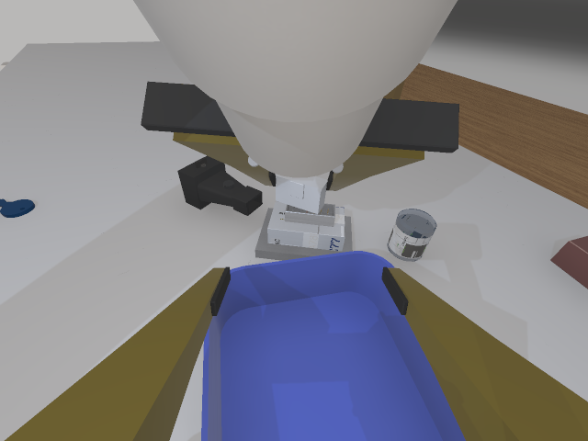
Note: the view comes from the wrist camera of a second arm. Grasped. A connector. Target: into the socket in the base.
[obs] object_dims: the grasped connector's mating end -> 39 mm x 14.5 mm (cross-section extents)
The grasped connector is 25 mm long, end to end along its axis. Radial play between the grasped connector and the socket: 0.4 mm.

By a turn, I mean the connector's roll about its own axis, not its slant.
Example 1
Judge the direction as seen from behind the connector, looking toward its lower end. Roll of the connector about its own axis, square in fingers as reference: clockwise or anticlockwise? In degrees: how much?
Clockwise, 20.6°
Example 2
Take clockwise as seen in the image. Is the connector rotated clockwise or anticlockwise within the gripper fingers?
Clockwise
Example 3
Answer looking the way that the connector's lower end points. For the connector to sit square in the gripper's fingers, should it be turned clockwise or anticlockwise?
Anticlockwise
